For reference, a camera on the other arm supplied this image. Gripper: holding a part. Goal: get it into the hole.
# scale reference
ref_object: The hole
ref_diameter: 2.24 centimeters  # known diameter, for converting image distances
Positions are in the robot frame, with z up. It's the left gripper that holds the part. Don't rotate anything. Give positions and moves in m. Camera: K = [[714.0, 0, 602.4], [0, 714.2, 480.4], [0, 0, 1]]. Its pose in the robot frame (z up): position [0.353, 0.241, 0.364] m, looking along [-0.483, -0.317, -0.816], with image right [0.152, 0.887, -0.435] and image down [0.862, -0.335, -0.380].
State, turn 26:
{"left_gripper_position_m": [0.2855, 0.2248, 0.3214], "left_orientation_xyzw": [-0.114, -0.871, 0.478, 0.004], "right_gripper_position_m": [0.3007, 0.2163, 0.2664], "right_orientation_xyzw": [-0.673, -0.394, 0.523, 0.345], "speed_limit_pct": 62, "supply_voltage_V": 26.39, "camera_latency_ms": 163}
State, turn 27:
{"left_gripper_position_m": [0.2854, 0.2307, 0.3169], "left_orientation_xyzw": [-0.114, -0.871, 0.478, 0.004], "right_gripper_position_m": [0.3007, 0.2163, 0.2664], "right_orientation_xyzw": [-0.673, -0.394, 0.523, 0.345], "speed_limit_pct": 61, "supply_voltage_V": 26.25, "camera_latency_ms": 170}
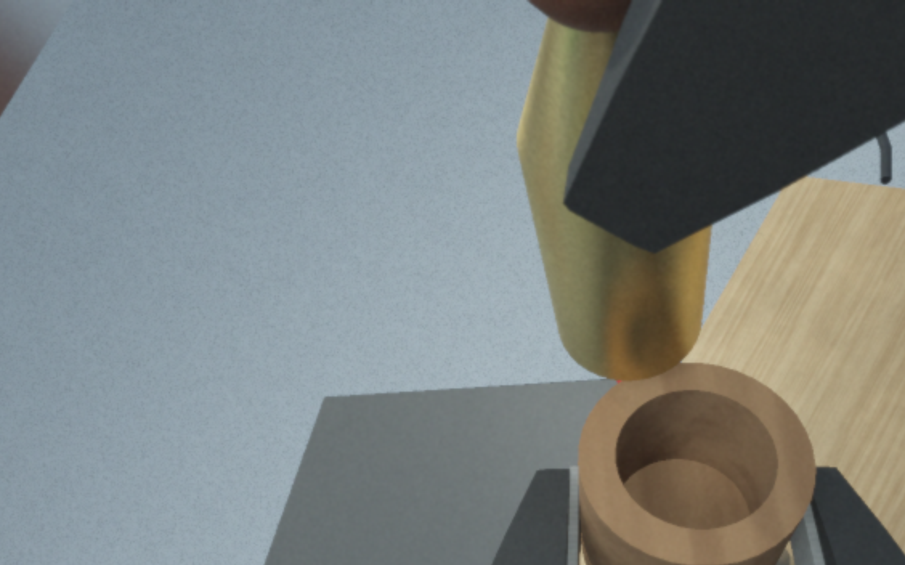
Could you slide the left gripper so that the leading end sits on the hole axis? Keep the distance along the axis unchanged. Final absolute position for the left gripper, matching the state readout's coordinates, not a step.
[0.3085, 0.2356, 0.3144]
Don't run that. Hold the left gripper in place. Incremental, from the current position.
[0.0000, 0.0000, 0.0000]
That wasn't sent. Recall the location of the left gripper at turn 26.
[0.2855, 0.2248, 0.3214]
